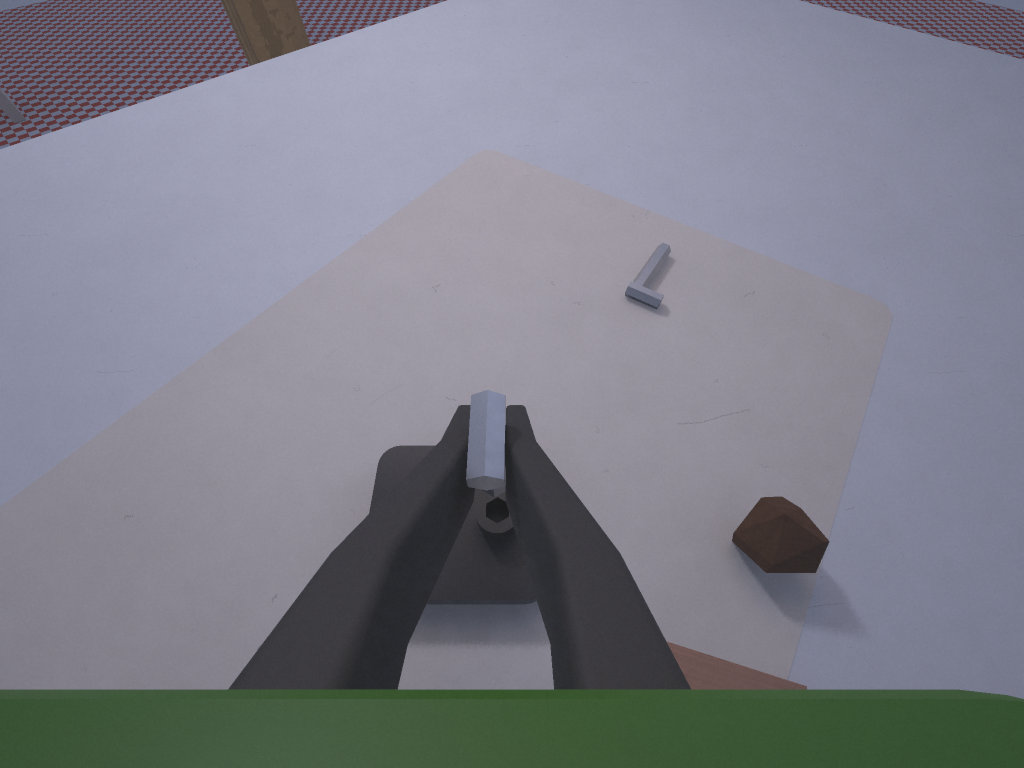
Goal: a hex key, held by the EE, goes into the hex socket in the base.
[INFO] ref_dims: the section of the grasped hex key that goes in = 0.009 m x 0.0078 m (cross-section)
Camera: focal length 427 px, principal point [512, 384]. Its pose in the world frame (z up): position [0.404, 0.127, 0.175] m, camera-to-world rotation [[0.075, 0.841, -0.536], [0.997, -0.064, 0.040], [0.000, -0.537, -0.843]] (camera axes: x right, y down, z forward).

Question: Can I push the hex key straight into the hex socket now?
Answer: Yes. It's lined up and straight, so guide it straight in.
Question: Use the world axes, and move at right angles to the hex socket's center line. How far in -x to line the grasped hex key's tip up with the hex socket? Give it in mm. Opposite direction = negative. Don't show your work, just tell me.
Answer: 0.1
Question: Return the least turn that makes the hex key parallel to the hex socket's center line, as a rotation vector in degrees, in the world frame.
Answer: [0, 0, 0]
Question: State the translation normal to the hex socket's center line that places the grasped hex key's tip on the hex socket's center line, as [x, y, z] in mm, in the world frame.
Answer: [-0.1, 0.1, 0.0]
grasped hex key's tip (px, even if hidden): [494, 483]
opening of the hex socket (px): [497, 510]
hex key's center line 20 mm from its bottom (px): [492, 459]
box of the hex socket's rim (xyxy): [485, 497, 508, 522]
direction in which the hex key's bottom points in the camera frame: [0.00, 0.54, 0.84]
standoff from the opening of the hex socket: 29.1 mm
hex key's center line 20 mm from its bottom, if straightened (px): [492, 459]
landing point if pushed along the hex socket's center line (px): [497, 510]
